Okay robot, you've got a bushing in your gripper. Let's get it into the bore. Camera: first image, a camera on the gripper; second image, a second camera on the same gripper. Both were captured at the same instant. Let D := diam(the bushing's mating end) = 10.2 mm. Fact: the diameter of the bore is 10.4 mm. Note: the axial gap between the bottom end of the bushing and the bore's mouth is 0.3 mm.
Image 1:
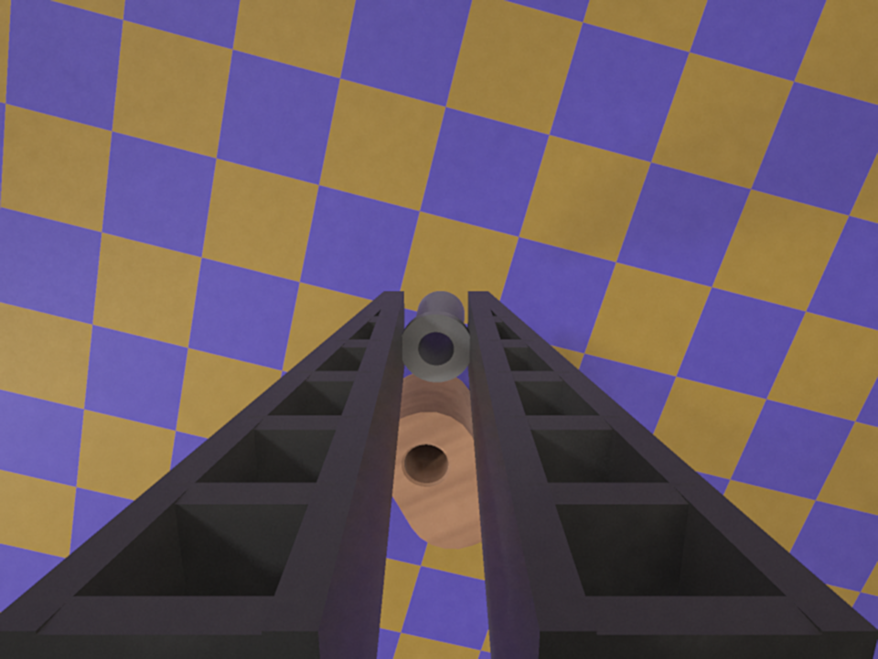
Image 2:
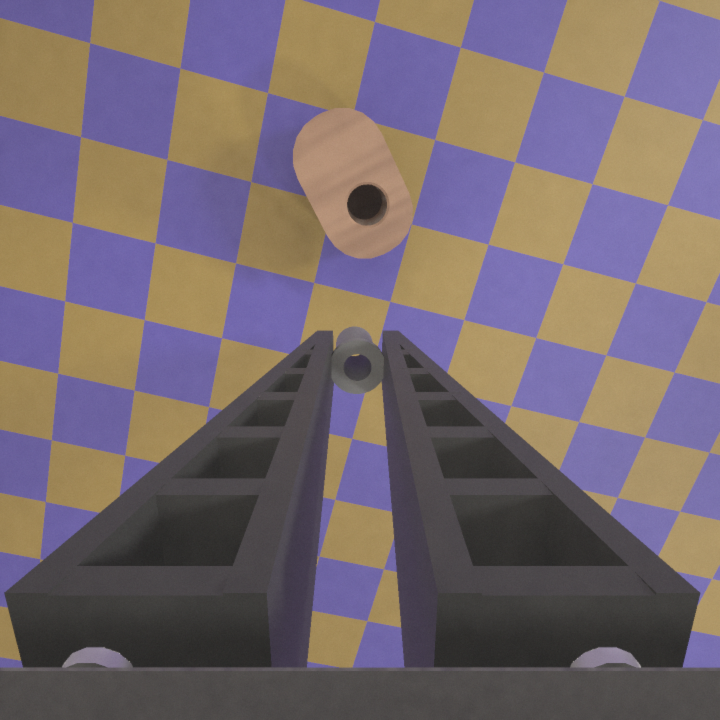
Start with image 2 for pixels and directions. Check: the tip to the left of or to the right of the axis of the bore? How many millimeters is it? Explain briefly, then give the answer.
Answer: Tip at [354, 344], bore at [367, 205]
Gap along the axis ≈ 0.3 mm
Pushed straight in, it lands at [354, 343]
Its miss has a component of 12.7 px to the left
Scale that way ≈ 3.73 px/mm
Offset = 12.7 / 3.73 = 3.4 mm
Answer: 3.4 mm left
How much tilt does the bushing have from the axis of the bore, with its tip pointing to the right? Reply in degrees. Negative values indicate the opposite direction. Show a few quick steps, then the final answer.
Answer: Tip at [354, 344]
20 mm back along its center line: [357, 366]
If it were straight, that would be at [355, 367]
The difference has a component of 1.9 px to the right
At about 4.1 px/mm, that's 1.9 / 4.1 = 0.5 mm
Its tail end leans asin(0.5 / 20) = 1° that way, so its tip points to the left
Answer: -1
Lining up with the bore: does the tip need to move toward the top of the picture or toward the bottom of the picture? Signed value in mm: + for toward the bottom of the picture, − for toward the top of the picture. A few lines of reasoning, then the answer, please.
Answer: Tip at [354, 344], bore at [367, 205]
Gap along the axis ≈ 0.3 mm
Pushed straight in, it lands at [354, 343]
Its miss has a component of 138.4 px toward the bottom of the picture
Scale that way ≈ 3.71 px/mm
Offset = 138.4 / 3.71 = 37.3 mm
Answer: -37.3
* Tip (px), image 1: [440, 313]
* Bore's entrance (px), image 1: [426, 465]
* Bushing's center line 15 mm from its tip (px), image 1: [437, 338]
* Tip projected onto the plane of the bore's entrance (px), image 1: [441, 313]
